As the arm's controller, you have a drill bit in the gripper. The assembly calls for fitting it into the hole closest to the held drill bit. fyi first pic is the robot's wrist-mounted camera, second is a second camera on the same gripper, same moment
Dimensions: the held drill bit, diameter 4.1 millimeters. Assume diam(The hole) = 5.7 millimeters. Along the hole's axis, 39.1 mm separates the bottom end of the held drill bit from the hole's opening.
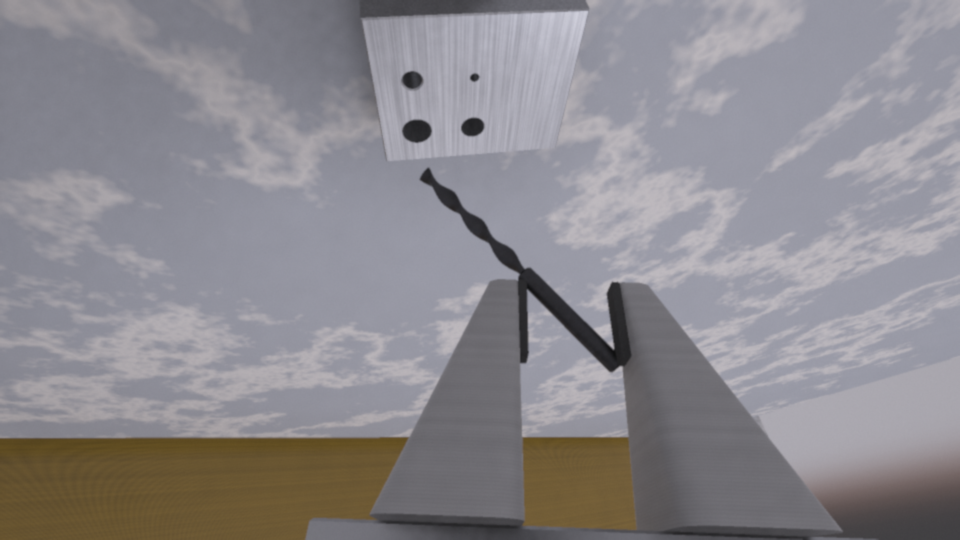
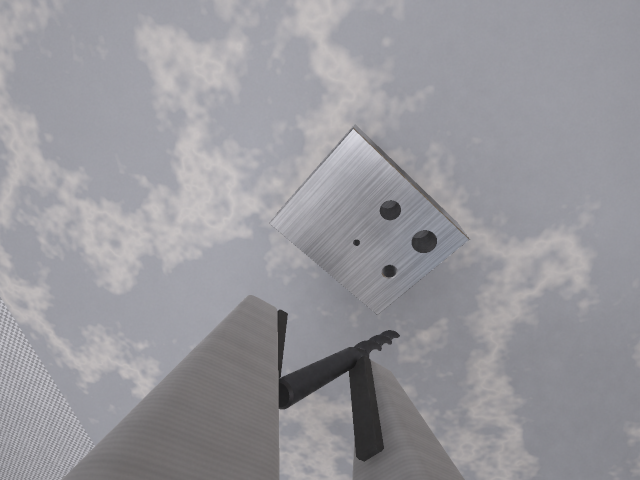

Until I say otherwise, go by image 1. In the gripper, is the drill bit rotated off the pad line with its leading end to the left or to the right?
left
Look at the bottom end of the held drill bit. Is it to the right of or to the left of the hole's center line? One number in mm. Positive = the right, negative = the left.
0
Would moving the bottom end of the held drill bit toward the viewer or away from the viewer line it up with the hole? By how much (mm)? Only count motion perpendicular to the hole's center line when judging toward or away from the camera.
away, 2 mm
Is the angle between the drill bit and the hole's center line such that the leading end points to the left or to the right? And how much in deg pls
left, 33.2 deg
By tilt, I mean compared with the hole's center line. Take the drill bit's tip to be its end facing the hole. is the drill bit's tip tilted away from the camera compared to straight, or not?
no
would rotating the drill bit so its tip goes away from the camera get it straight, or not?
yes
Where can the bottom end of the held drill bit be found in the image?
(424, 173)
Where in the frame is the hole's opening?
(412, 81)
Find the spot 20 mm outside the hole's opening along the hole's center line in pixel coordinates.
(418, 127)
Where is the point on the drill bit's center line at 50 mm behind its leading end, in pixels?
(570, 319)
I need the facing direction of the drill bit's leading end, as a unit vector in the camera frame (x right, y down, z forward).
[-0.67, -0.70, 0.25]
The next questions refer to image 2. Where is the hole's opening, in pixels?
(389, 271)
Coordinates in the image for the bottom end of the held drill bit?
(393, 334)
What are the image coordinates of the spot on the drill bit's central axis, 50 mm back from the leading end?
(322, 372)
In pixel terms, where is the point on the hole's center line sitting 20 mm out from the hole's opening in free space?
(393, 297)
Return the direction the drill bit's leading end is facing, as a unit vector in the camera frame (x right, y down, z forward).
[0.44, 0.12, 0.89]
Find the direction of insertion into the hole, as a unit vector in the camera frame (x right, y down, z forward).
[0.12, -0.38, 0.92]
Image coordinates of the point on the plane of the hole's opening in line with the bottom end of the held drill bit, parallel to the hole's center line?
(386, 274)
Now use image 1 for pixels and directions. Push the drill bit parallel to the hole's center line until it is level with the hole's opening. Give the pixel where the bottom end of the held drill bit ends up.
(411, 75)
